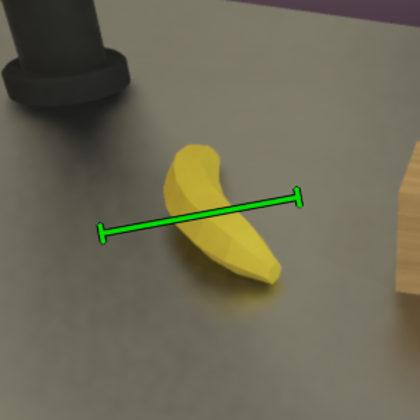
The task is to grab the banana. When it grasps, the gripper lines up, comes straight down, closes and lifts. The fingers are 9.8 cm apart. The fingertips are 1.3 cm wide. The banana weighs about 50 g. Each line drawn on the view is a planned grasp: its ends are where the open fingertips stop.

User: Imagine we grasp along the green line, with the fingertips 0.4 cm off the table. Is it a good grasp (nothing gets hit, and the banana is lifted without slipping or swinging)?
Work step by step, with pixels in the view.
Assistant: Open fingertips: [101, 233] and [298, 197]
Way in: clear.
The fingers overlap it by 2.1 cm from their tips.
Width at the pads: 2.8 cm
Once gripped, the pads press on it head-on.
Weight: about 50 g
Center of mass: [205, 200], 0.5 cm horizontally from the middle of where it's gripped
The pads can hold that.
Answer: Yes
